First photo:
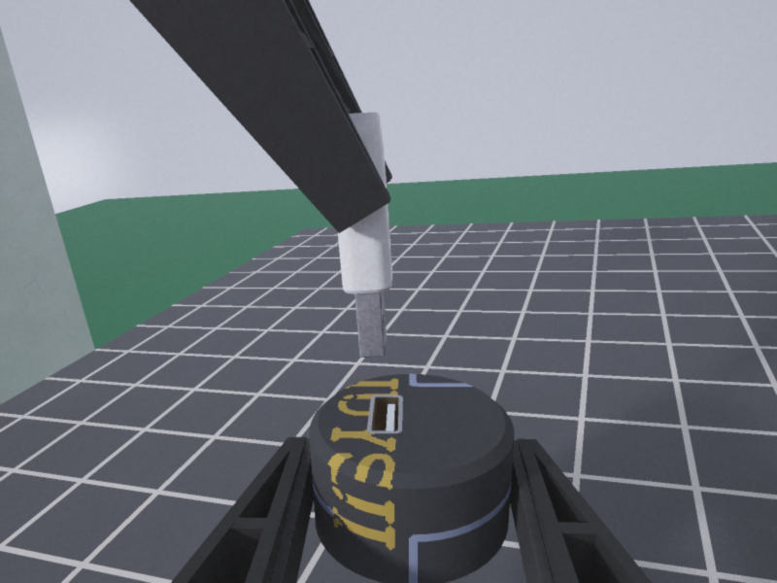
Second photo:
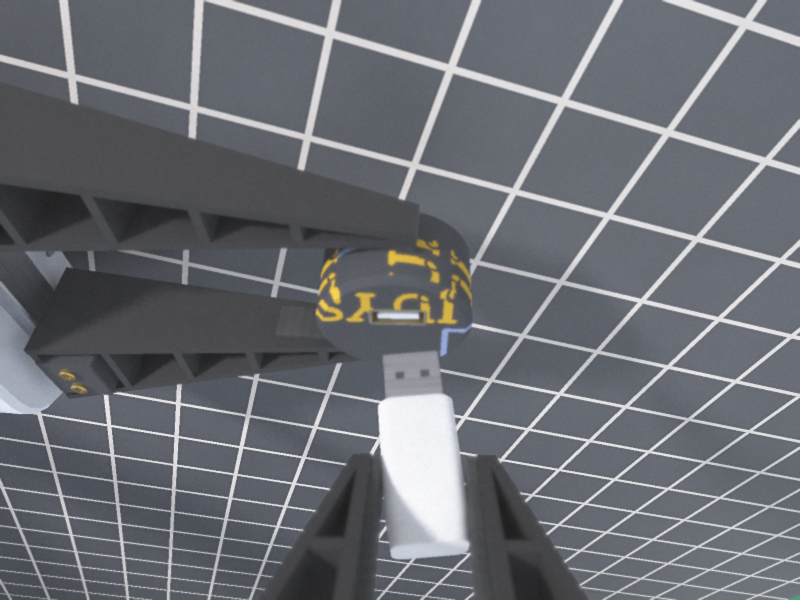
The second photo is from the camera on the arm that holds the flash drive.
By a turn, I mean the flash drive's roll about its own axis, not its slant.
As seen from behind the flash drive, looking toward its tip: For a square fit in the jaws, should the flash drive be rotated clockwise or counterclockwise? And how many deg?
0.2 deg clockwise
